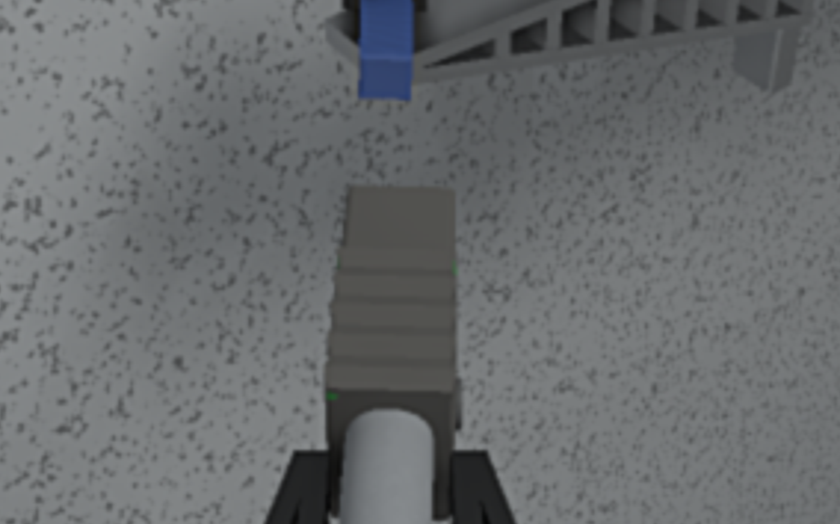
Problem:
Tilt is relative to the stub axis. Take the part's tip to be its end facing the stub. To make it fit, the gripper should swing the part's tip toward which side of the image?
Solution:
Left
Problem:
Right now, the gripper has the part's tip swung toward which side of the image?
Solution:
Right
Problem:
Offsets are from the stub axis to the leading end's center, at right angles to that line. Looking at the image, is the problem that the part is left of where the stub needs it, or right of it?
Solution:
It's right of it.
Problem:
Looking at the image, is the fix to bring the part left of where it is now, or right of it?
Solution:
The fix is to bring it left.
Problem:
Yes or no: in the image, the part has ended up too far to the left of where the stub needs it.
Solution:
No
